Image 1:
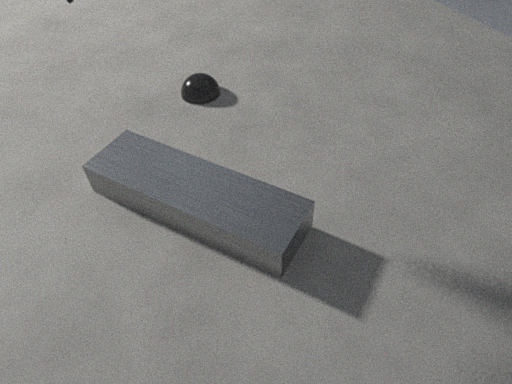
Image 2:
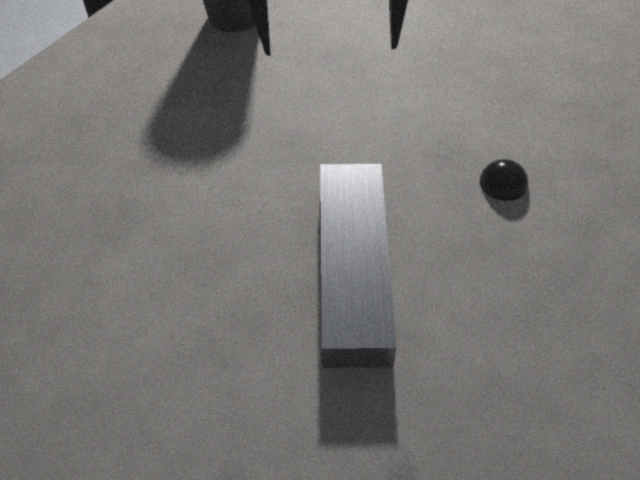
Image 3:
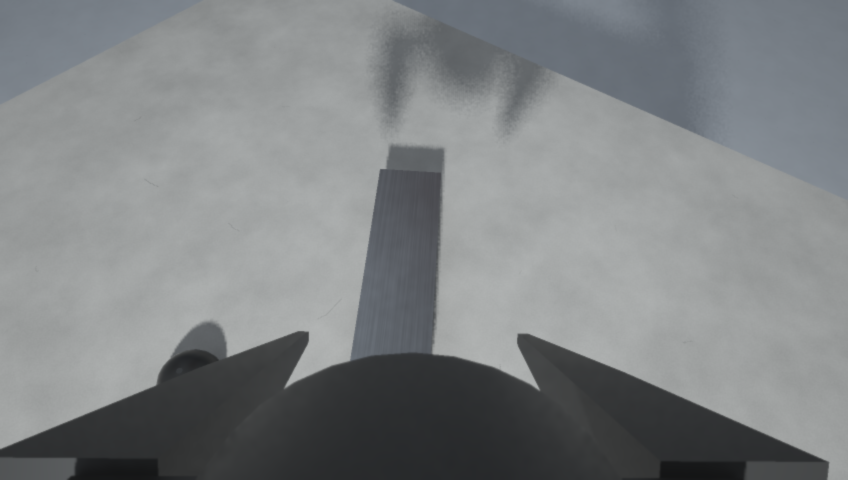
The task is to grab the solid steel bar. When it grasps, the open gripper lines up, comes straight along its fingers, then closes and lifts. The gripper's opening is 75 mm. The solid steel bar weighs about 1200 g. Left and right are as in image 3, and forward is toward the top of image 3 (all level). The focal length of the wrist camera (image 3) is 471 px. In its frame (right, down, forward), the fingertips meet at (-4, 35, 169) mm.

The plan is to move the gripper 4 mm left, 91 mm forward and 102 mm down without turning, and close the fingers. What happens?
It's held firmly, and lifts cleanly.
